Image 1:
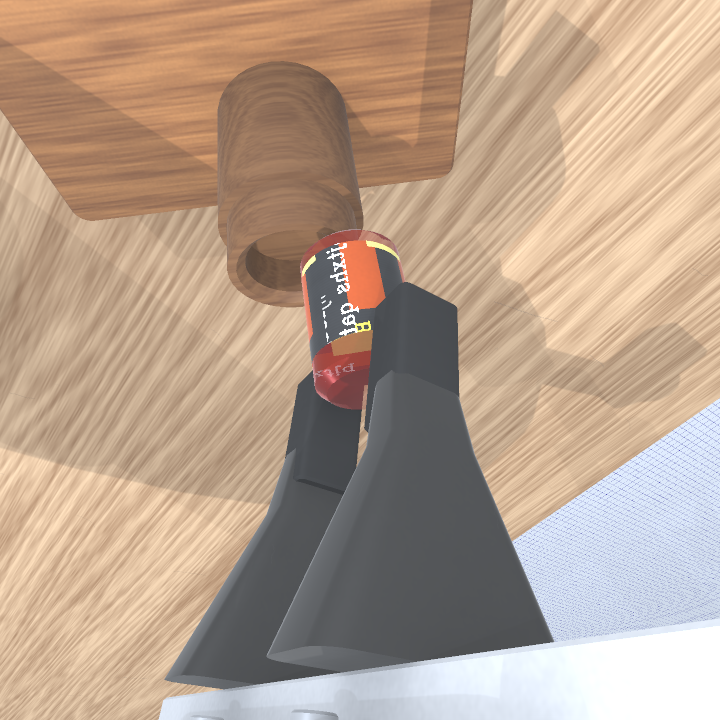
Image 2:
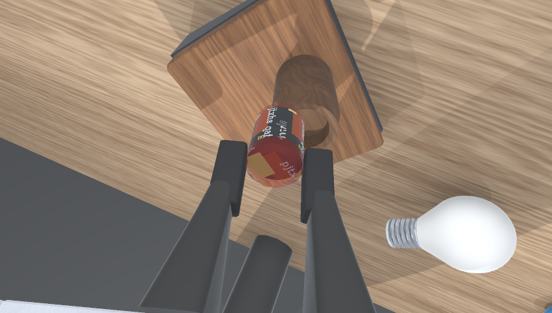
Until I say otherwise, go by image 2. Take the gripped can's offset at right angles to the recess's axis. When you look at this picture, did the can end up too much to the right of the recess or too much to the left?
left
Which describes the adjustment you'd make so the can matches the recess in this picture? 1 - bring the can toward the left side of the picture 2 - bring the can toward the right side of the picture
2
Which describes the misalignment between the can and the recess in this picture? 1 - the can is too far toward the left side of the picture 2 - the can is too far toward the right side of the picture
1
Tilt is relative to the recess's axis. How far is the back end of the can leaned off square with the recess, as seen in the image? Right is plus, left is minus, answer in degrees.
-2°
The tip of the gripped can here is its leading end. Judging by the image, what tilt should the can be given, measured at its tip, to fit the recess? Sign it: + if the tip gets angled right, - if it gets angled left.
-2°
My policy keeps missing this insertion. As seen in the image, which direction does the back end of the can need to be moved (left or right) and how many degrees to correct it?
Right, 2 degrees
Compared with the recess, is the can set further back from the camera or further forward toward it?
Further forward
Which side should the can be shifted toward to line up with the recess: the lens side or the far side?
the far side
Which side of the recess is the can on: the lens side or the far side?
the lens side
